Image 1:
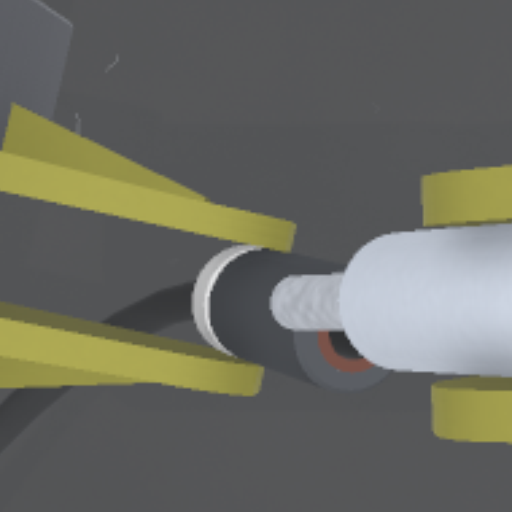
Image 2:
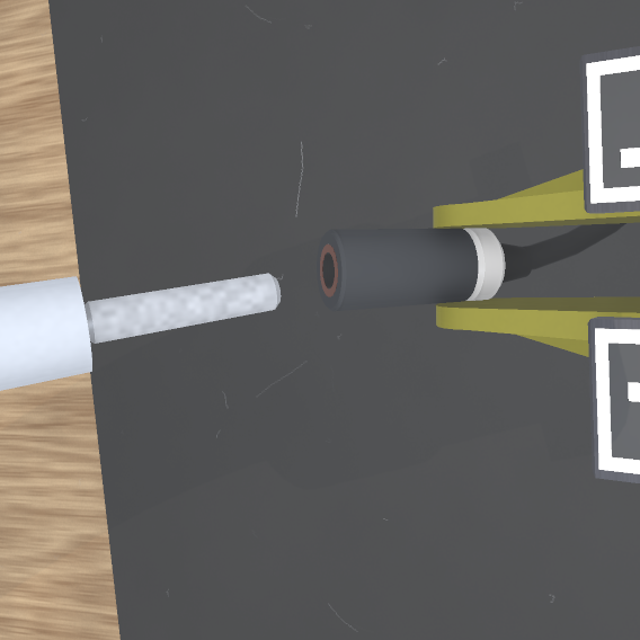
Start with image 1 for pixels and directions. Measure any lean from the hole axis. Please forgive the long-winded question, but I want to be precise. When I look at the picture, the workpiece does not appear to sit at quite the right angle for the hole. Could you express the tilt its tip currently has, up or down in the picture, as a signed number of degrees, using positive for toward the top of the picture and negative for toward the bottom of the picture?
-6°
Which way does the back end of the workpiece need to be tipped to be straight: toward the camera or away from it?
The back end needs to be tipped away from the camera.
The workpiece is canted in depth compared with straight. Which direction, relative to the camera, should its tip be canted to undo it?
Toward the camera
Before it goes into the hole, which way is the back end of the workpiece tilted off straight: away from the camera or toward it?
The back end is tilted 3° toward the camera.
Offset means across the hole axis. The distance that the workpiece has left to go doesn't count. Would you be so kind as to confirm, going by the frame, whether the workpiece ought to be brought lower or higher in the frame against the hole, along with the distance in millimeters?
Lower, 0.9 mm
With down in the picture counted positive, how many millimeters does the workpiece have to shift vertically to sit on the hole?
0.9 mm
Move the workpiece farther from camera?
Yes
